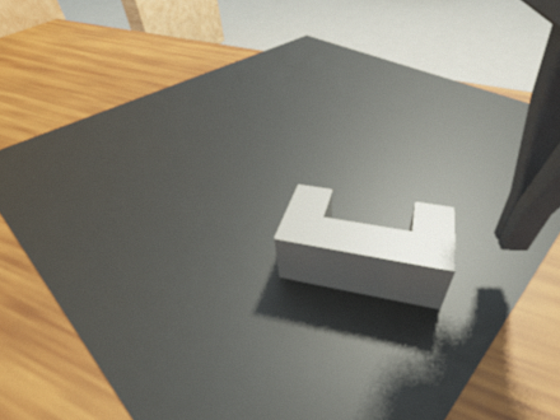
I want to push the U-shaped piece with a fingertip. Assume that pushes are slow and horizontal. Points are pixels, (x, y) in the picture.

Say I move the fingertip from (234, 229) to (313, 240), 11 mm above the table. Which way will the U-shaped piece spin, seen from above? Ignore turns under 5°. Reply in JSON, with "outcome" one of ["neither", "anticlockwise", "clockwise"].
{"outcome": "neither"}
